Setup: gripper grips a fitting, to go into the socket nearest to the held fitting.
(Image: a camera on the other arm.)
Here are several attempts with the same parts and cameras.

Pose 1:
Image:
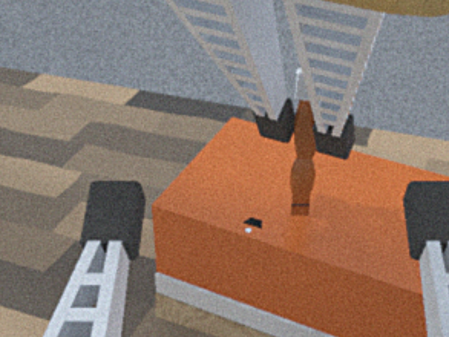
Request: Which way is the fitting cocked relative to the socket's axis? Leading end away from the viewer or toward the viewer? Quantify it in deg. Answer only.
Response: 0.0°

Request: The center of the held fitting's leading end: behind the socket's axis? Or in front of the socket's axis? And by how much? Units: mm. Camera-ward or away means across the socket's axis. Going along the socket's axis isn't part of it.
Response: Behind, 7 mm

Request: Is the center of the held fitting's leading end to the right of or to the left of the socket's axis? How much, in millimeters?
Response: Right, 16 mm

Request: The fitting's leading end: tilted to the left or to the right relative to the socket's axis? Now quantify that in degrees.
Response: 0.0°

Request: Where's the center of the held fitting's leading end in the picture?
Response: [299, 212]

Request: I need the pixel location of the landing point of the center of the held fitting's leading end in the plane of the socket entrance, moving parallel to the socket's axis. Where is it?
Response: [299, 212]

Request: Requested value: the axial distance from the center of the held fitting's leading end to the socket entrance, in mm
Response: 0 mm

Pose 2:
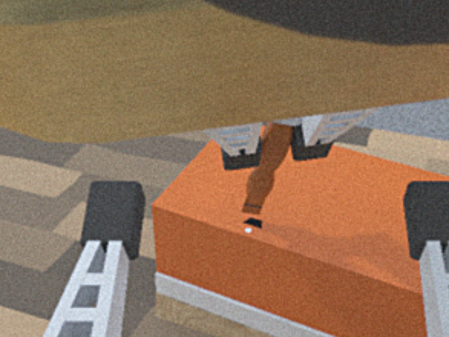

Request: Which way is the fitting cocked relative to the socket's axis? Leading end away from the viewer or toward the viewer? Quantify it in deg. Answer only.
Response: Away, 16.0°

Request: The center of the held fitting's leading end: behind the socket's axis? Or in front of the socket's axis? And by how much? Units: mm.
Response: In front, 2 mm

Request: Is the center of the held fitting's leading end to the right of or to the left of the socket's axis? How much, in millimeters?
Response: Left, 1 mm

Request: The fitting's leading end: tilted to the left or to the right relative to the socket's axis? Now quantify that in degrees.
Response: Left, 10.2°

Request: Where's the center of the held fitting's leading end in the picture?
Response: [250, 209]

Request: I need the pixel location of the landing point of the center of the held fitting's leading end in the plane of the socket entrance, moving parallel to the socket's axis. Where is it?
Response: [249, 225]

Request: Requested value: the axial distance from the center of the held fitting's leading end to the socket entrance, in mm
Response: 7 mm

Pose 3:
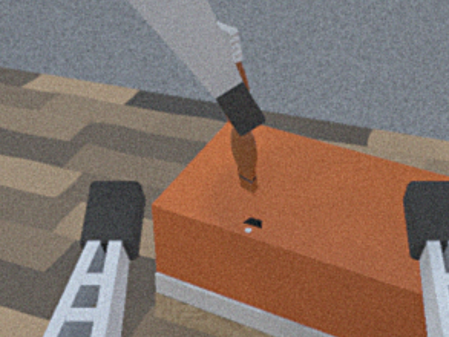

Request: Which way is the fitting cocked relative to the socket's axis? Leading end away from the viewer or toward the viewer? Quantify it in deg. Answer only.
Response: Toward, 1.2°

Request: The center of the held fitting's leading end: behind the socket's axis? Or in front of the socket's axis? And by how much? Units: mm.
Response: In front, 4 mm

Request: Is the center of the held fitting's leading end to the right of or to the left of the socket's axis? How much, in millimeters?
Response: Left, 2 mm

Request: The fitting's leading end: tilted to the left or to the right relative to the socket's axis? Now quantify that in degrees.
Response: Right, 9.6°

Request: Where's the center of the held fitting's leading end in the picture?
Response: [250, 188]

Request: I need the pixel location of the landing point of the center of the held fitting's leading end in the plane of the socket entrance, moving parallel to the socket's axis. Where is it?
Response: [249, 229]

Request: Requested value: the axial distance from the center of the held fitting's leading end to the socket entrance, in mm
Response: 18 mm

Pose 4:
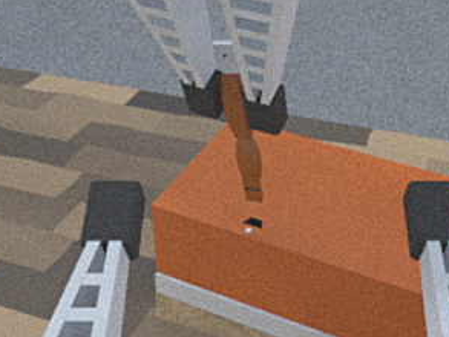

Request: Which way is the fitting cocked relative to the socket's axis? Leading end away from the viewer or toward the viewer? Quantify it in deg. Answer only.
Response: Toward, 5.3°

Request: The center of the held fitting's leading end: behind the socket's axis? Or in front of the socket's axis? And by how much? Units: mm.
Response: Behind, 1 mm

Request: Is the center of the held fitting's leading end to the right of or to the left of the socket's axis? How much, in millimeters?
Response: 0 mm

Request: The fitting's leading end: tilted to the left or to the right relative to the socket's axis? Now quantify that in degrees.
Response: Right, 11.4°

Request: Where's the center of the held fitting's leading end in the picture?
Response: [256, 198]

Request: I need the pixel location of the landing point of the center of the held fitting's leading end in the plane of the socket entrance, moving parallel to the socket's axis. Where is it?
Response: [255, 219]

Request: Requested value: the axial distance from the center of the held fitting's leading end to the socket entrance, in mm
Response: 10 mm
